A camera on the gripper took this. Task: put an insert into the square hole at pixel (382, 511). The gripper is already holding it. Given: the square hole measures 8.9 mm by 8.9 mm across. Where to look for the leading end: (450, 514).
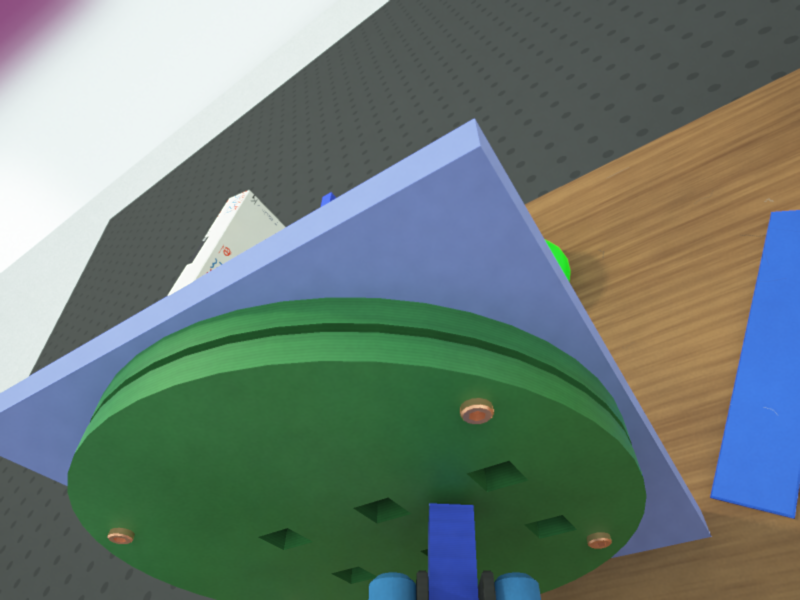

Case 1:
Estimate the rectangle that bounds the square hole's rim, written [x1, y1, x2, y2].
[352, 497, 411, 523]
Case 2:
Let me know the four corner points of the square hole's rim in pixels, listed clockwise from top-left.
(352, 508), (388, 497), (411, 513), (376, 523)
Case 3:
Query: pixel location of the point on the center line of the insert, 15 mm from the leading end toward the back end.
(451, 592)
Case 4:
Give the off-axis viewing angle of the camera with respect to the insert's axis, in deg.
65.4°
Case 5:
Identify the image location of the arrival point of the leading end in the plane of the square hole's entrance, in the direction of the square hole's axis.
(449, 504)
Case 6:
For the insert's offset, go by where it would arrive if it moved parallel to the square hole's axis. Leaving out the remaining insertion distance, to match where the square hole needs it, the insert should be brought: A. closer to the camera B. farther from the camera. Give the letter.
B
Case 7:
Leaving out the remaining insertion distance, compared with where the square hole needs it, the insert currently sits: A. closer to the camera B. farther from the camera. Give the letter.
A
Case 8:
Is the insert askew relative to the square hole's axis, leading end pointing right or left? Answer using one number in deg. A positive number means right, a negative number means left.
+2.5
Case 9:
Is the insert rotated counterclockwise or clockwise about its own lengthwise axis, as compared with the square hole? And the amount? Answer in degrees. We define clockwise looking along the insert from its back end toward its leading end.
clockwise, 32.8°
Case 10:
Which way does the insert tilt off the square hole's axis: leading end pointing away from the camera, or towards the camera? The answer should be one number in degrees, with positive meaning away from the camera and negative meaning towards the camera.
0.0
